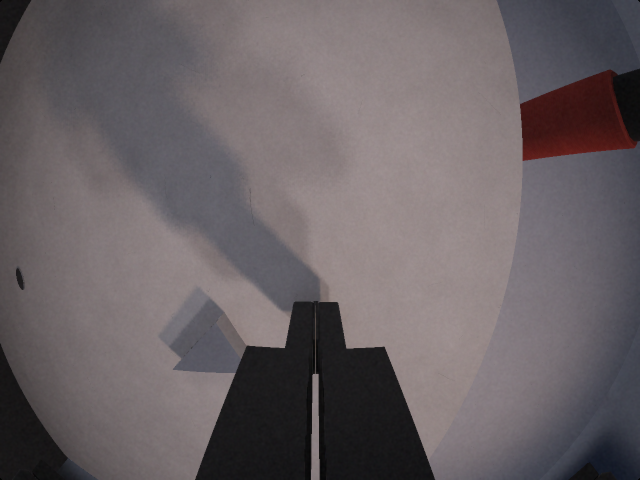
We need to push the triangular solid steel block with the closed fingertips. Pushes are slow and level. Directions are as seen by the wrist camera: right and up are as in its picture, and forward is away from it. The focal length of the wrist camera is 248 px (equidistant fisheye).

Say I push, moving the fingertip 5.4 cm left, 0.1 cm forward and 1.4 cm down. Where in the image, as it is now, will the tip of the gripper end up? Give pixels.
(216, 335)

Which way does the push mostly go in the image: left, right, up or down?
left

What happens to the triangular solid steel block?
It slides, and turns counterclockwise by about 20° (seen from above).

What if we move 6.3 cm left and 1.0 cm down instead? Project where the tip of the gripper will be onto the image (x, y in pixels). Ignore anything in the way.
(199, 327)

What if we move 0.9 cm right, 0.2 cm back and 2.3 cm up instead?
(335, 271)
